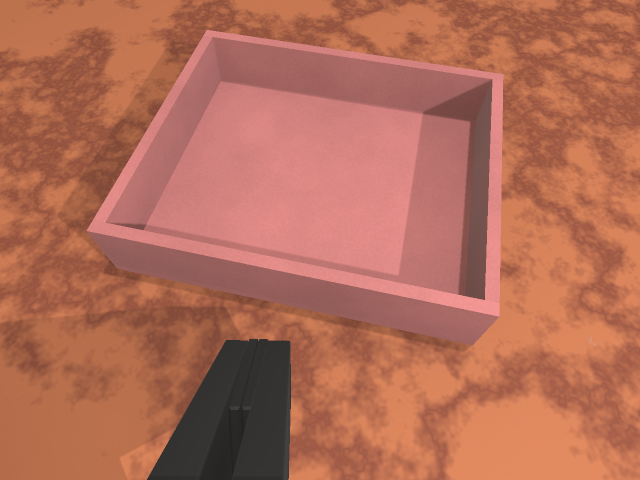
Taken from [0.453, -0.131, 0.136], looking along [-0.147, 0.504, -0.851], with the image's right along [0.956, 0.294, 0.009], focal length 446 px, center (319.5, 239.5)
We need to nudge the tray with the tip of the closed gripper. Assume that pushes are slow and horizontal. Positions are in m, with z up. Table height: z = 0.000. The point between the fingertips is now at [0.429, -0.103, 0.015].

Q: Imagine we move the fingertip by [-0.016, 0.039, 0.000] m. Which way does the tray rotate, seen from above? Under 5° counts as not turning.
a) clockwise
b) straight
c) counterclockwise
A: a

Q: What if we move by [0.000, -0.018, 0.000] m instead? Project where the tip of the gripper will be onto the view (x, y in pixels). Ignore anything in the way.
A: [234, 433]
